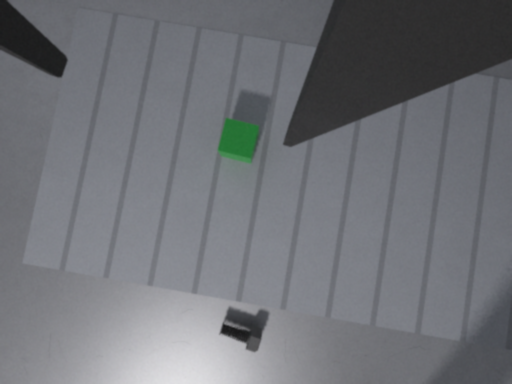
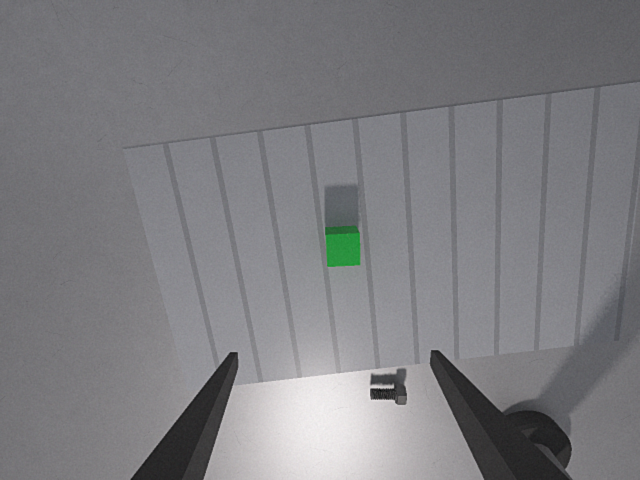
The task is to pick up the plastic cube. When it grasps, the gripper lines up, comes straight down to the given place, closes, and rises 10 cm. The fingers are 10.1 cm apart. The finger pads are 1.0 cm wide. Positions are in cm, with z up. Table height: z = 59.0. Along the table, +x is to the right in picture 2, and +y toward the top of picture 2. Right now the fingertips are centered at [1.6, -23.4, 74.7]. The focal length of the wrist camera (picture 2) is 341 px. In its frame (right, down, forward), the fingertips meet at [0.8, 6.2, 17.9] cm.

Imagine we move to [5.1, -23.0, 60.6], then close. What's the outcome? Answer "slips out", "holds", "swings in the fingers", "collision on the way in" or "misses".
slips out

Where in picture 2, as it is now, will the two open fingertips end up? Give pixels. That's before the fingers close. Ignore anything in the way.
[309, 263] and [419, 262]

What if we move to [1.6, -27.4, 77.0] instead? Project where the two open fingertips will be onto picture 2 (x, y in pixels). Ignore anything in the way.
[233, 457] and [438, 454]

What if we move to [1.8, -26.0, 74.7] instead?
[244, 400] and [429, 398]

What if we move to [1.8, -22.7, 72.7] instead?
[249, 326] and [424, 324]

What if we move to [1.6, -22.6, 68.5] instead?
[257, 295] and [402, 294]
